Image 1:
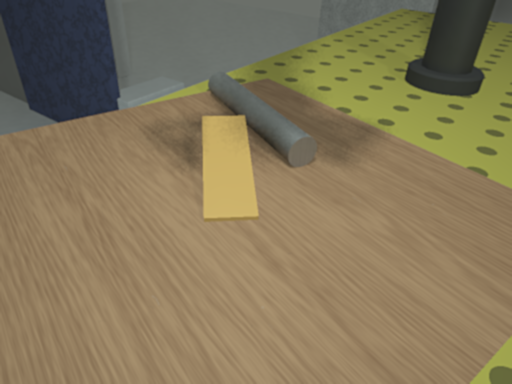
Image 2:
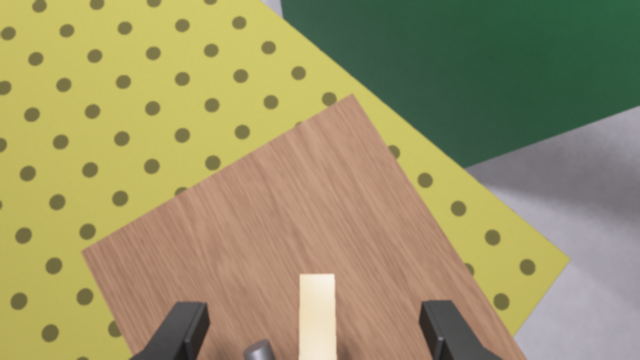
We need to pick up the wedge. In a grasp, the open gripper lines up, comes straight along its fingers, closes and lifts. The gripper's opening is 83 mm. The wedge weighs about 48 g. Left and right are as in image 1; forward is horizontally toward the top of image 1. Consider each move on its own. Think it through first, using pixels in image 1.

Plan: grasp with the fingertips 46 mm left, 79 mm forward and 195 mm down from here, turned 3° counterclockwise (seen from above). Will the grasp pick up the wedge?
Open fingertips: (124, 167) and (235, 162)
Their height above the table: 4 mm
Way in: a finger hits the wedge at (247, 131).
Answer: No.

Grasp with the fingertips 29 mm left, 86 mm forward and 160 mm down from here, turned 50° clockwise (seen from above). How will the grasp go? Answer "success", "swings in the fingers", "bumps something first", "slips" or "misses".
Open fingertips: (168, 102) and (241, 138)
Their height above the table: 39 mm
Way in: clear.
Between the pads: nothing. They close 21 mm to the side of it.
Answer: misses
